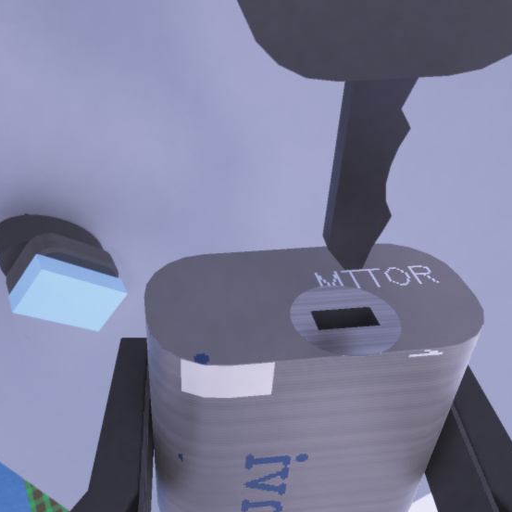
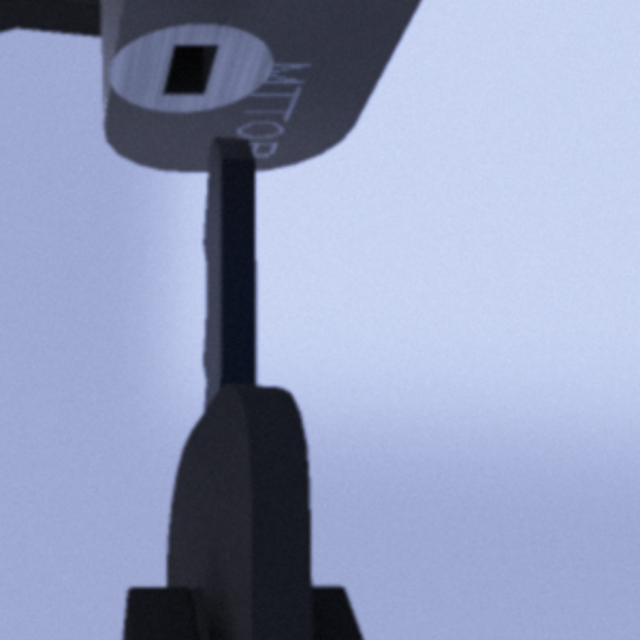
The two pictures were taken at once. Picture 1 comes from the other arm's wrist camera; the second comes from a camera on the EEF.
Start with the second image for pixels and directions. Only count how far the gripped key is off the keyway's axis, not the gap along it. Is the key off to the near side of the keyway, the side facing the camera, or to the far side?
far

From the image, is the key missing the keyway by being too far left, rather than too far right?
No

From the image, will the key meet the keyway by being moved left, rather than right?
Yes

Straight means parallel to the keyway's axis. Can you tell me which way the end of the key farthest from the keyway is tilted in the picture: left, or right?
Left

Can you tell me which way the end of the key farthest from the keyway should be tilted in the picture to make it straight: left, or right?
Right

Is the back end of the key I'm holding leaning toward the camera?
Yes.

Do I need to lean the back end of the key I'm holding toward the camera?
No.

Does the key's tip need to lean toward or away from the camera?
It needs to lean toward the camera.

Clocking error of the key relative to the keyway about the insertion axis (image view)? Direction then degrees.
CW 3 deg

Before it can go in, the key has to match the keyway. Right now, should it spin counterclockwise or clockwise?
counterclockwise
